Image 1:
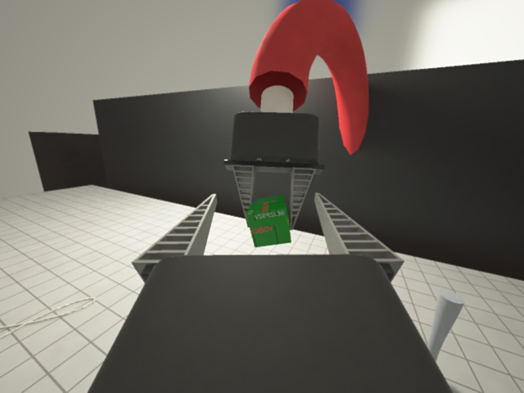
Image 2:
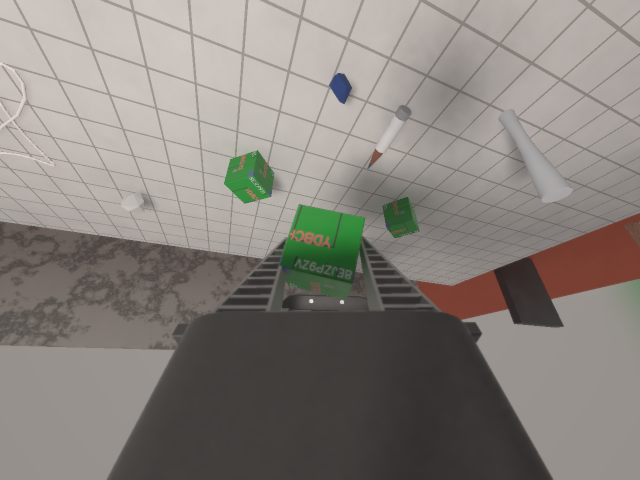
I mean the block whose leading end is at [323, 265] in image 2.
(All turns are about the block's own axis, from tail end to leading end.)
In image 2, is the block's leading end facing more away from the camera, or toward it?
Away
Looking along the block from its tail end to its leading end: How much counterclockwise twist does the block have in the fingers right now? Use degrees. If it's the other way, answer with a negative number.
-14
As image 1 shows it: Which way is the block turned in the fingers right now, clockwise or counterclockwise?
Counterclockwise
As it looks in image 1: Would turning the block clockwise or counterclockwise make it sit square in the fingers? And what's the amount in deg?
Clockwise, 14 deg
